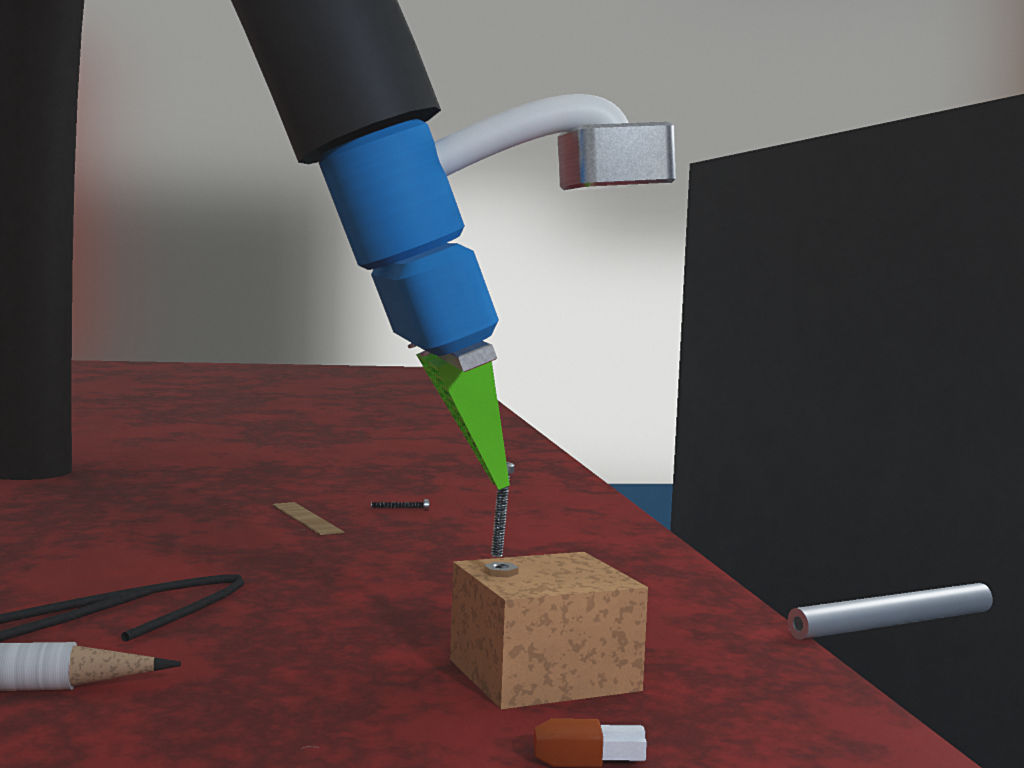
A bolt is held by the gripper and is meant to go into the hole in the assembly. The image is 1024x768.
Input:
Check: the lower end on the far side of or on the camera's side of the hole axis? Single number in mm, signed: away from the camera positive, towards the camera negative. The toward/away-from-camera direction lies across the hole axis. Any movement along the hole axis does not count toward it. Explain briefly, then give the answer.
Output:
Lower end at (496, 555), hole at (501, 566)
Gap along the axis ≈ 4.0 mm
Pushed straight in, it lands at (496, 564)
Its miss has a component of 1.0 px away from the camera
Scale that way ≈ 0.65 px/mm
Offset = 1.0 / 0.65 = 1.5 mm
=> 1.5

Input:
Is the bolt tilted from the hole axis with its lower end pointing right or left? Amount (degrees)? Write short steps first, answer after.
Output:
Lower end at (496, 555)
20 mm back along its center line: (501, 507)
If it were straight, that would be at (498, 507)
The difference has a component of 2.7 px right
At about 2.45 px/mm, that's 2.7 / 2.45 = 1.1 mm
Its tail end leans asin(1.1 / 20) = 3° that way, so its lower end points left
=> 3 degrees left

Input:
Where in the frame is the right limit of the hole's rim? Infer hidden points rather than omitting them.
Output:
(508, 566)

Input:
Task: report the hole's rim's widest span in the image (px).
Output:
14

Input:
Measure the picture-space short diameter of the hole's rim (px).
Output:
4

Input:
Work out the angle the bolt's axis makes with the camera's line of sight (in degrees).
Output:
76

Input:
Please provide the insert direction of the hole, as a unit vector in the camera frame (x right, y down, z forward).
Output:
[-0.04, 0.99, 0.11]

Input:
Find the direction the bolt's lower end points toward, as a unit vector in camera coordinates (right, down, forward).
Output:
[-0.09, 0.99, 0.10]
